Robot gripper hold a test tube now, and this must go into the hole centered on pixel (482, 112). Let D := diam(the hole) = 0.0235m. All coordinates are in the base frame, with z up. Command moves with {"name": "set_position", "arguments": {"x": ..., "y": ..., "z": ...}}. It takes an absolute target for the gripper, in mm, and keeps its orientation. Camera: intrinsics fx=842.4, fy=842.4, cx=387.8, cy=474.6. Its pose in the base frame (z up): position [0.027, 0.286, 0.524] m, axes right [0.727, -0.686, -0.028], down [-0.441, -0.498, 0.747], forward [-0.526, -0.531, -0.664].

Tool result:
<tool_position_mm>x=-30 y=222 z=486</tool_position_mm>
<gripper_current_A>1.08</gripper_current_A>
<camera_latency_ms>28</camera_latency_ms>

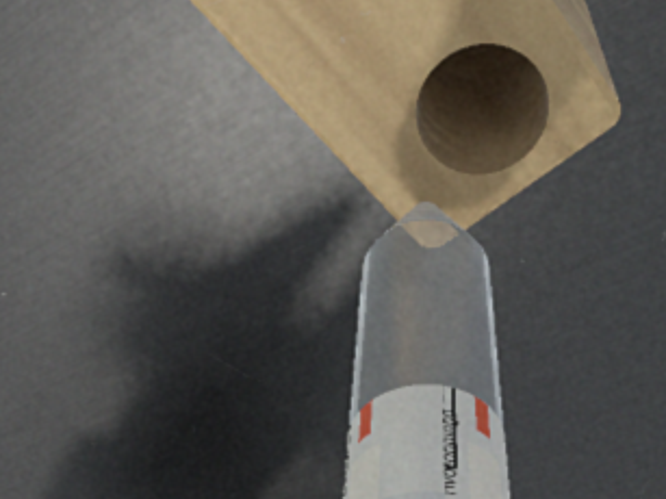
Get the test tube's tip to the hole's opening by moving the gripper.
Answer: {"name": "set_position", "arguments": {"x": -11, "y": 229, "z": 482}}
